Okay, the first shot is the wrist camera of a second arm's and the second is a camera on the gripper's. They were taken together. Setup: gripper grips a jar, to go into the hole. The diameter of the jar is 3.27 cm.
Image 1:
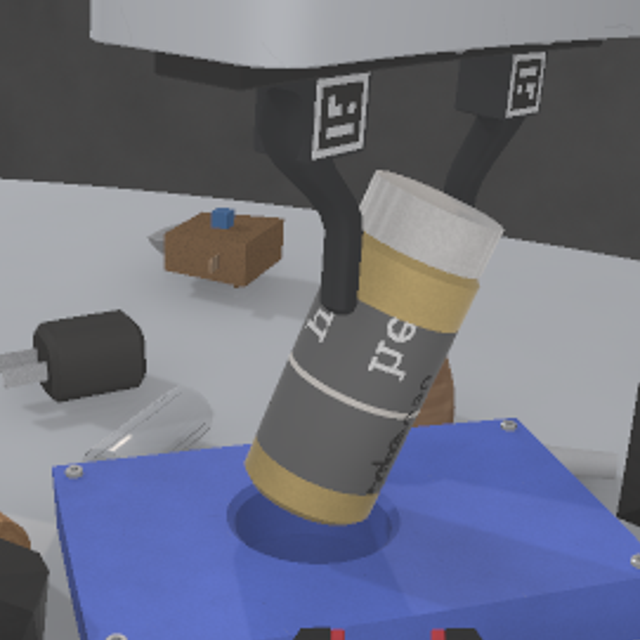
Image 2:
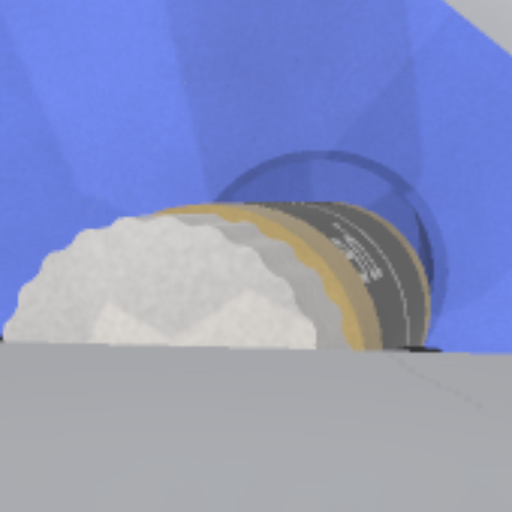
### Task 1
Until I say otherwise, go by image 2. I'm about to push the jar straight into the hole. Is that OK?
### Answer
No. Swing the jar's rear end 12.3 deg right and 16.4 deg to the far side, pivoting on its leading end. Shift the jar 2.2 mm to the near side. Then slide it straight in.
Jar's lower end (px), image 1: (304, 492)
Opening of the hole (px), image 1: (313, 515)
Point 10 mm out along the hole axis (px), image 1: (315, 479)
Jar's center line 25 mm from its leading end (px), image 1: (345, 402)
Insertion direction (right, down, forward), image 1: [-0.09, 0.84, 0.54]
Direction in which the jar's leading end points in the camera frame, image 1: [-0.42, 0.82, 0.40]
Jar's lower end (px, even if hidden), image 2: (327, 306)
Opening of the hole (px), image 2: (316, 282)
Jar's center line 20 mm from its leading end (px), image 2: (299, 320)
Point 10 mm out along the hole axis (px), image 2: (320, 302)
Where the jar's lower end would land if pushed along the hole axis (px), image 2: (324, 293)
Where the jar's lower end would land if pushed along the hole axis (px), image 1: (303, 515)

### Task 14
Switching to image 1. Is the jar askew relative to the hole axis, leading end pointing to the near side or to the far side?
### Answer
Near side

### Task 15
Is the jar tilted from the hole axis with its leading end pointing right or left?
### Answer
Left

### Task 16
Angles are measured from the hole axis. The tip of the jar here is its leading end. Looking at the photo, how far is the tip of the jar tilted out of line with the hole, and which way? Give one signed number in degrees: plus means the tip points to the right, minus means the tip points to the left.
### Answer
-19.7°
